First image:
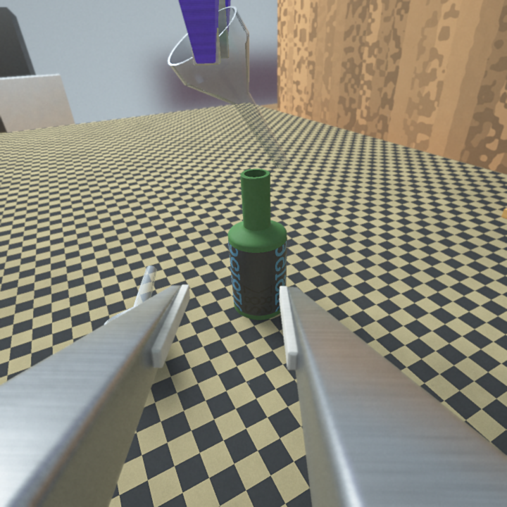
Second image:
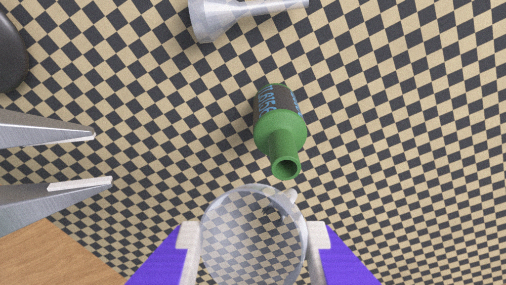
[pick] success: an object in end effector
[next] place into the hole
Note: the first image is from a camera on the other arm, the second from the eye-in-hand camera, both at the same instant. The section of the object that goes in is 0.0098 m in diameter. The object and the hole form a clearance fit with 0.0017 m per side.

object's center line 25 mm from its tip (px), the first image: (261, 130)
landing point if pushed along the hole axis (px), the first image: (282, 170)
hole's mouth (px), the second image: (286, 169)
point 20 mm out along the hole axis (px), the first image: (254, 138)
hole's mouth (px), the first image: (255, 173)
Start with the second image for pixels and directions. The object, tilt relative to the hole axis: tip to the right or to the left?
right
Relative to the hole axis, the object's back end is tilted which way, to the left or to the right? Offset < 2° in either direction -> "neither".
left
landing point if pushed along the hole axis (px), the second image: (290, 190)
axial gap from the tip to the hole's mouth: 4.1 mm
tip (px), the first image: (282, 163)
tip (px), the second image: (290, 194)
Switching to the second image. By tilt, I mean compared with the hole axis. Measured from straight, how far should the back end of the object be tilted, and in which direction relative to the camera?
32°, away from the camera
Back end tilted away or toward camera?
toward
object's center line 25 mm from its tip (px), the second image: (282, 204)
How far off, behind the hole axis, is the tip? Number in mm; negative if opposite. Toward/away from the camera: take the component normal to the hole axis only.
16.3
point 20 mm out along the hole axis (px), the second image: (290, 192)
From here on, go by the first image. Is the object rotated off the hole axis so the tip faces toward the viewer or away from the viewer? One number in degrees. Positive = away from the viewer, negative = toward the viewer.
21
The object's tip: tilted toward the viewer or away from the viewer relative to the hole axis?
away
